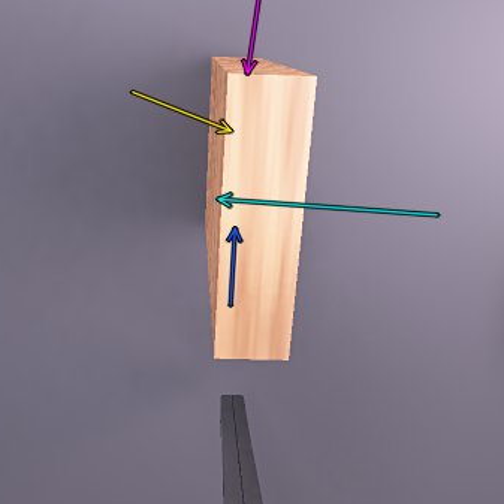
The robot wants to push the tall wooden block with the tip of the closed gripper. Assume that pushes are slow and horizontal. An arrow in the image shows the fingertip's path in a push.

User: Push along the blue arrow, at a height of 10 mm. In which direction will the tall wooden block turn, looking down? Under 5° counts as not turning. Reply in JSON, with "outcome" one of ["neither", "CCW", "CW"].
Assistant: {"outcome": "neither"}
